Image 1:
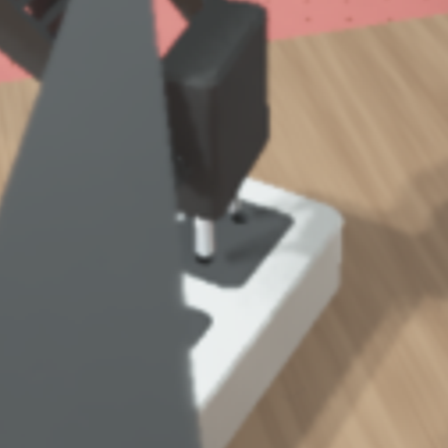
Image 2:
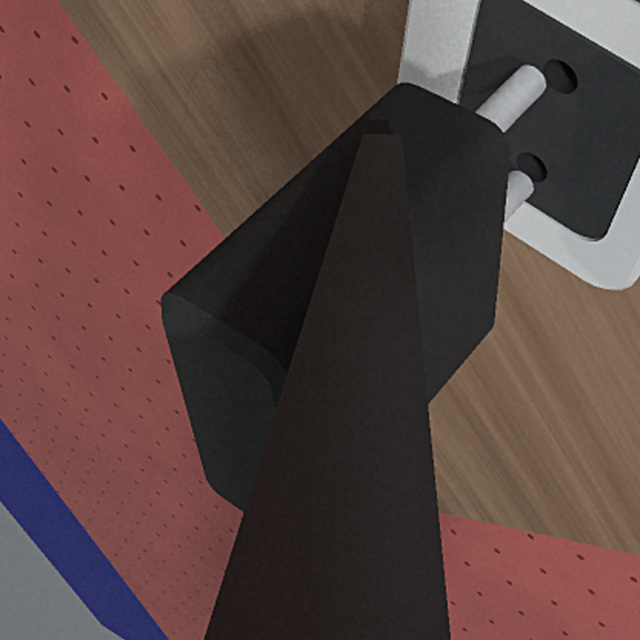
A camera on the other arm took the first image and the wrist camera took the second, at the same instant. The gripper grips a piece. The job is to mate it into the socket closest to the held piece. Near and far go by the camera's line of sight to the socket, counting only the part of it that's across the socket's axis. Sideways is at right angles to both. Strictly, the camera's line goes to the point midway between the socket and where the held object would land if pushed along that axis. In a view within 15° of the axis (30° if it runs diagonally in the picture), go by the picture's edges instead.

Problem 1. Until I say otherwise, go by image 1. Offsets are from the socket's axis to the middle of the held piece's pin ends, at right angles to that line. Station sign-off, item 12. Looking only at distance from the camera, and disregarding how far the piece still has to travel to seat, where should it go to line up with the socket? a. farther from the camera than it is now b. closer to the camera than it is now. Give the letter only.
a
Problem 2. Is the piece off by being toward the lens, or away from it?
Toward the lens, 2.3 mm.
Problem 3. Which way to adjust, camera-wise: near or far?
Far.
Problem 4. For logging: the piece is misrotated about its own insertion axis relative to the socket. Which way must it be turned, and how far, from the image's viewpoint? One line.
clockwise 8.5 degrees
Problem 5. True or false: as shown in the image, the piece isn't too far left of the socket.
False
